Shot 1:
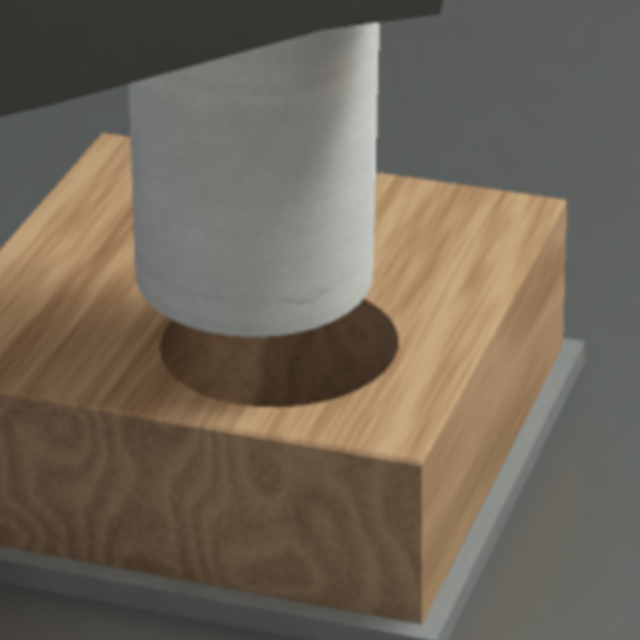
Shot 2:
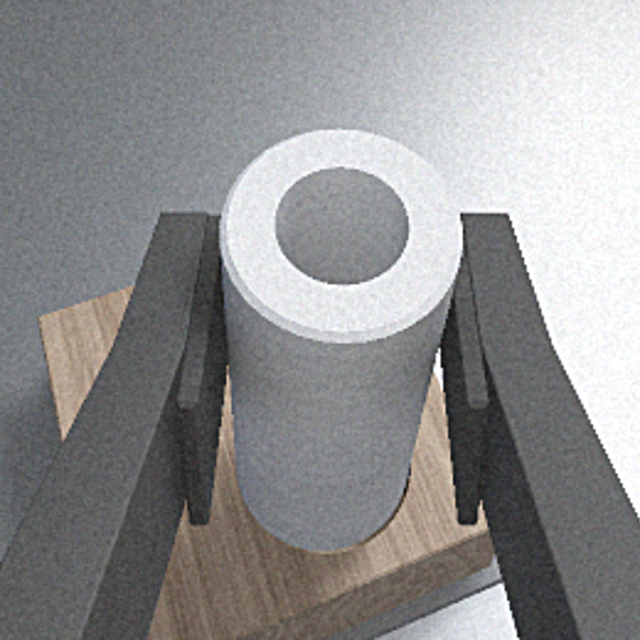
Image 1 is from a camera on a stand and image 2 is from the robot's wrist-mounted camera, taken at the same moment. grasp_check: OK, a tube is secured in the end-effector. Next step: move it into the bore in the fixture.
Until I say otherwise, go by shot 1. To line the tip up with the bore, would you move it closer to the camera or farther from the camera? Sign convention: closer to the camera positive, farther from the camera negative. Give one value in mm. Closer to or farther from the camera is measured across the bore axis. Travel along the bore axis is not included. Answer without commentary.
-2
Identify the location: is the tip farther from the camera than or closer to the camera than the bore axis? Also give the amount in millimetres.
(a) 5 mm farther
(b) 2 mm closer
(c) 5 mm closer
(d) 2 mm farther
b
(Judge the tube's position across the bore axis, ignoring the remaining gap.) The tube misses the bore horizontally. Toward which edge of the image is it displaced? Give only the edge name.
left
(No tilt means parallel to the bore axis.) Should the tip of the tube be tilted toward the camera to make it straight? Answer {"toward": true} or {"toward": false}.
{"toward": true}
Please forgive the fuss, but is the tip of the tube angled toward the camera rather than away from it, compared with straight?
No
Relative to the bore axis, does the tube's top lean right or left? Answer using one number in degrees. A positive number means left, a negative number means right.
-2
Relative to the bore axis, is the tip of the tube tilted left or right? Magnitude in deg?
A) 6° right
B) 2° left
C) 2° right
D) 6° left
B
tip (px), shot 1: [254, 271]
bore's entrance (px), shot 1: [279, 342]
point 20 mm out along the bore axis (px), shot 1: [274, 200]
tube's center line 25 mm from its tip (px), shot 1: [253, 88]
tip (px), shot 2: [322, 457]
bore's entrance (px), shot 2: [326, 462]
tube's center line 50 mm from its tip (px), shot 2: [334, 315]
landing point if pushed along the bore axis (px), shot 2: [322, 482]
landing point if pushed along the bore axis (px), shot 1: [257, 352]
